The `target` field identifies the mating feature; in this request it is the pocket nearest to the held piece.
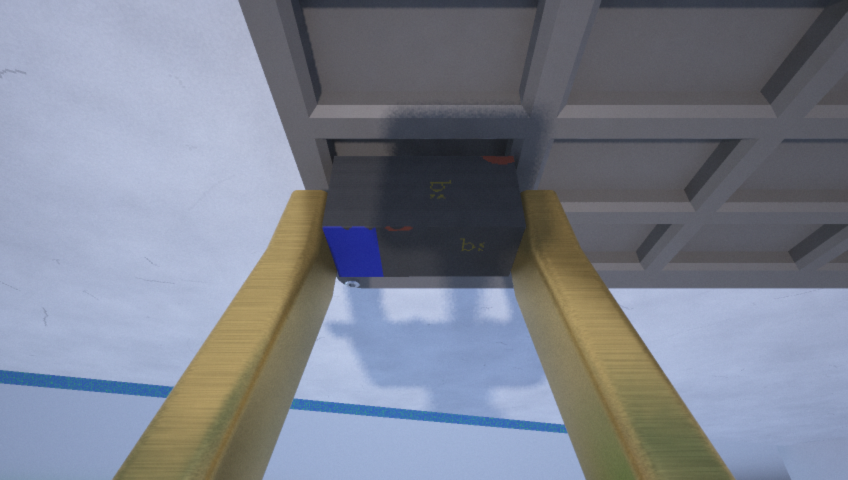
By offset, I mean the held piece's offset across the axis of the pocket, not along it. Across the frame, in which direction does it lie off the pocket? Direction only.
right
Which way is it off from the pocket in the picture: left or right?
Right
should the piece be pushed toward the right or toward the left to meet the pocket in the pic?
toward the left
